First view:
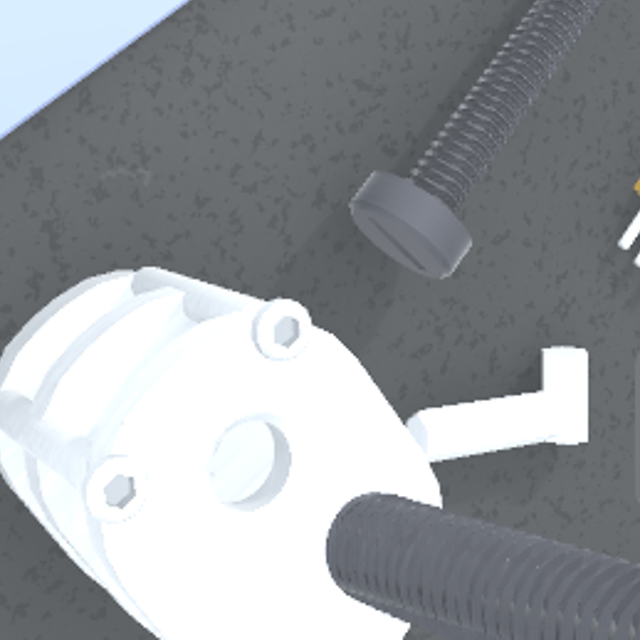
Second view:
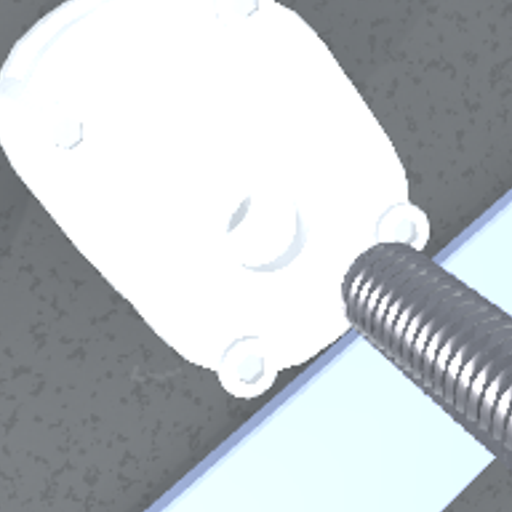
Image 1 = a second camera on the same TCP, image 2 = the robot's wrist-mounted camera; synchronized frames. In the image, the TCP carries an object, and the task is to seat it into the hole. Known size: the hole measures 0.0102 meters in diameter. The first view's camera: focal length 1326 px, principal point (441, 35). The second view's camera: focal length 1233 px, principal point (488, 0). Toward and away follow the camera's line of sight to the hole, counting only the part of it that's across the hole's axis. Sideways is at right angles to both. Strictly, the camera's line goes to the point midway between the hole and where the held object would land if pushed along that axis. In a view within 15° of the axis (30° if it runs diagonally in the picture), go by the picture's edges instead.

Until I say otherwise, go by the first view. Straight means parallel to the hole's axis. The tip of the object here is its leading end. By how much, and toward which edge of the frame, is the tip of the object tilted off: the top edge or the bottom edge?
4.7° toward the bottom edge
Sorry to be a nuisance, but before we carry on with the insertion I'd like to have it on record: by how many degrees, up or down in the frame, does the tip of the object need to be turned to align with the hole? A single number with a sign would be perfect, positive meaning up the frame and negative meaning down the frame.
+4.7°
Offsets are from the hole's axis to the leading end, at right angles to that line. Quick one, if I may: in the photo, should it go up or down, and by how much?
Up, 1.0 mm
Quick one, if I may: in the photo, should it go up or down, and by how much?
Up, 1.0 mm
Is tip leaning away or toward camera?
away
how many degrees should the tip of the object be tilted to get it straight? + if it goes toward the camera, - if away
+6.4°
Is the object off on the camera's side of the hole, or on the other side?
the camera's side
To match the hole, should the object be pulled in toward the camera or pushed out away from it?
Pushed out
